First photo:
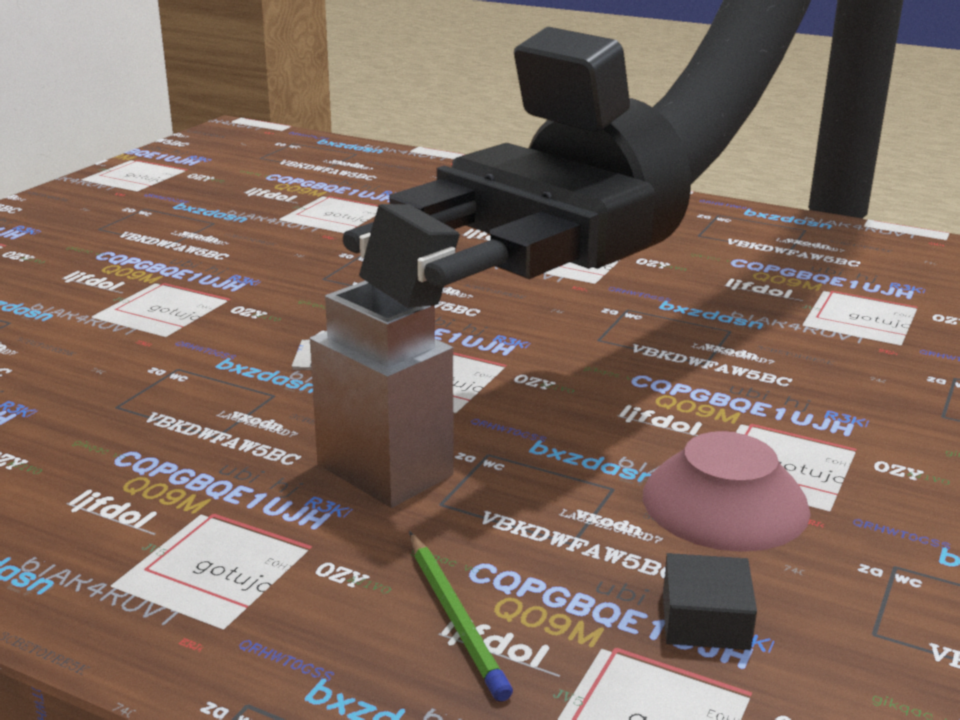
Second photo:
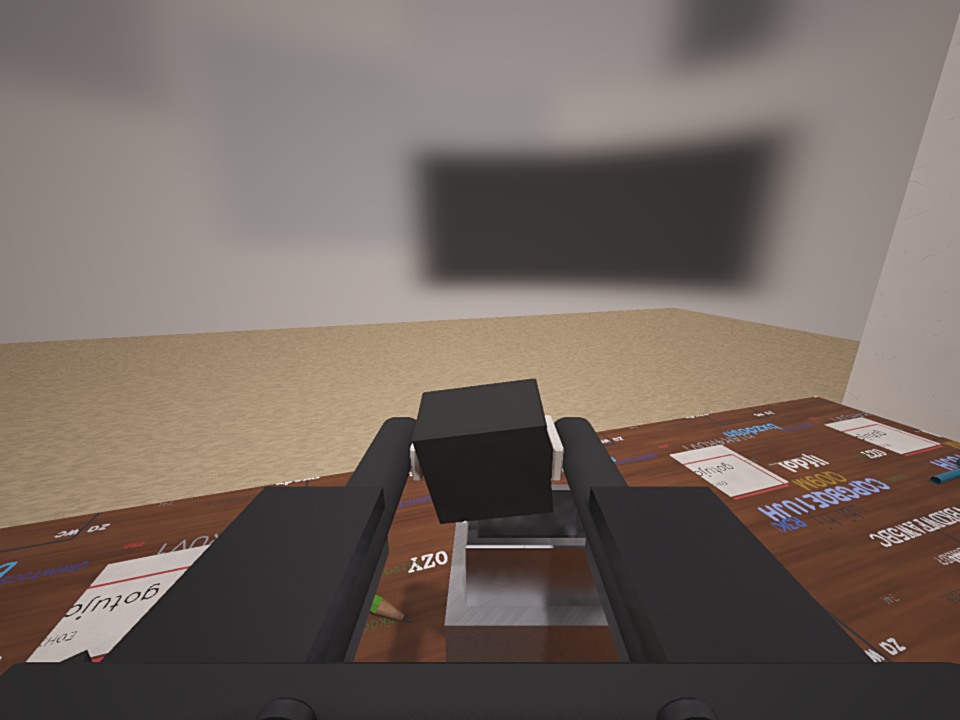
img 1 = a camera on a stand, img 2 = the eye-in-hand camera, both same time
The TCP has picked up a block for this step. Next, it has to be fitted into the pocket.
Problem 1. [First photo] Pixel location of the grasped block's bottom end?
[398, 291]
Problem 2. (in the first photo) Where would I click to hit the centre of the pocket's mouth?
[379, 299]
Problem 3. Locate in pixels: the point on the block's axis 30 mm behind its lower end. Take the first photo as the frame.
[417, 224]
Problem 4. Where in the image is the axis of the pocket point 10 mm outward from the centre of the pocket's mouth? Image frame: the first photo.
[378, 277]
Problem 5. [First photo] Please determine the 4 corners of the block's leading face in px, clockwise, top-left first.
[360, 278], [389, 276], [435, 305], [407, 307]
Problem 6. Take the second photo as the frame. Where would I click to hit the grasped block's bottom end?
[495, 492]
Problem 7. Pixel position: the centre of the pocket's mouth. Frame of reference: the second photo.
[533, 511]
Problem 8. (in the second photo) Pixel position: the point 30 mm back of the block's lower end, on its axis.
[479, 413]
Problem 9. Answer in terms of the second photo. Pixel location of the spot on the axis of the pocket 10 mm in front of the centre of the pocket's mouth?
[535, 482]
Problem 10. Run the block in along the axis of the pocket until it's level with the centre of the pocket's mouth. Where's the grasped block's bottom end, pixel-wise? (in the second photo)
[495, 512]
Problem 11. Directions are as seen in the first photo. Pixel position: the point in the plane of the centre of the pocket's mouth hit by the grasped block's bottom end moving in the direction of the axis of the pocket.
[398, 307]
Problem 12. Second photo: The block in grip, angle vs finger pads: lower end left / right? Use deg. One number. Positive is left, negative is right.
-8
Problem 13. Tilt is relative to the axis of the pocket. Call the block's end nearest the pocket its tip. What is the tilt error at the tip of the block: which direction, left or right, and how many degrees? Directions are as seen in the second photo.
Right, 7°
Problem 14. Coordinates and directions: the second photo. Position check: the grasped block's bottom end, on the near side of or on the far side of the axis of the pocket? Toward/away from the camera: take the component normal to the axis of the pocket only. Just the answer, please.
near side
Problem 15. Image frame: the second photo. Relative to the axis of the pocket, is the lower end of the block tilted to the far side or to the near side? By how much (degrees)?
far side, 16°
